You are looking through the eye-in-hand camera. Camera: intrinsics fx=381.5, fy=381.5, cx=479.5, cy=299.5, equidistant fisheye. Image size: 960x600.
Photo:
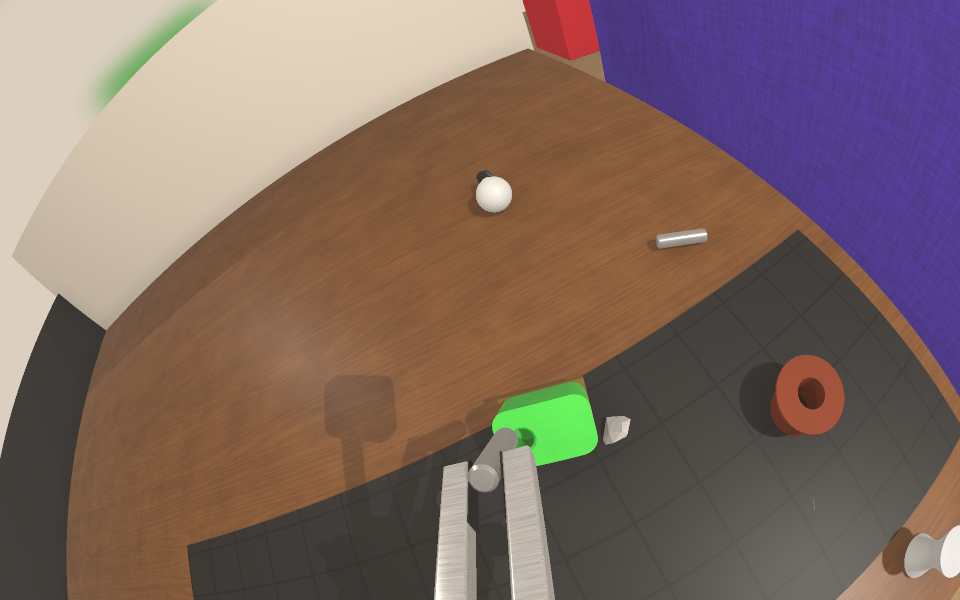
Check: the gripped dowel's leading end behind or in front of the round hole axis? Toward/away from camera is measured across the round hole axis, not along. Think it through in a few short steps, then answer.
Leading end at [506, 438], round hole at [522, 440]
Gap along the axis ≈ 34.8 mm
Pushed straight in, it lands at [514, 418]
Its miss has a component of 19.0 px toward the viewer
Scale that way ≈ 1.67 px/mm
Offset = 19.0 / 1.67 = 11.4 mm
Answer: in front
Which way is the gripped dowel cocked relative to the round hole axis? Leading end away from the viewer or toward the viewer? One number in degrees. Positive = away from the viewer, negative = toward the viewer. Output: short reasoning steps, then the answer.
If it were straight, the gripped dowel would be seen about 21° from end-on
It's seen about 23° from end-on
Its back end leans 23 - 21 = 2° away from the viewer, so its leading end points toward the viewer
Answer: -2
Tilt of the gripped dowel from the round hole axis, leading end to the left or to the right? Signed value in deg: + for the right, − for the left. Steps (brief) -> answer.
Leading end at [506, 438]
30 mm back along its center line: [491, 463]
If it were straight, that would be at [495, 462]
The difference has a component of 3.5 px to the left
At about 2.52 px/mm, that's 3.5 / 2.52 = 1.4 mm
Its back end leans asin(1.4 / 30) = 3° that way, so its leading end points to the right
Answer: 3
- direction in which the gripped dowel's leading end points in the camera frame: [0.25, 0.01, 0.97]
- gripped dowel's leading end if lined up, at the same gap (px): [515, 464]
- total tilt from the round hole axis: 3°
